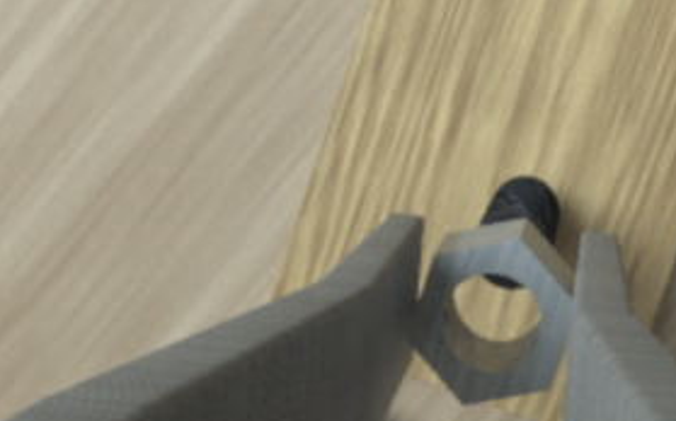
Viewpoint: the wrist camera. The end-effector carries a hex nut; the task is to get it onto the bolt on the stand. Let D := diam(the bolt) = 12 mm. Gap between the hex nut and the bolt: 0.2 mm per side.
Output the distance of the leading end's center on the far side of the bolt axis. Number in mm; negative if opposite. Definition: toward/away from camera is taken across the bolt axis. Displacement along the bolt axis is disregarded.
2.3
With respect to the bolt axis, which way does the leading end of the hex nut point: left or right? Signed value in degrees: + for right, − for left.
-0.3
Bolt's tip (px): [510, 251]
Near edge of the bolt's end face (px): [523, 213]
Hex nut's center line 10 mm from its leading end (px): [491, 322]
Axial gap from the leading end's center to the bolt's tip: 11.6 mm
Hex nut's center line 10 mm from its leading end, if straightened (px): [491, 322]
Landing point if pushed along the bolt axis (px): [509, 267]
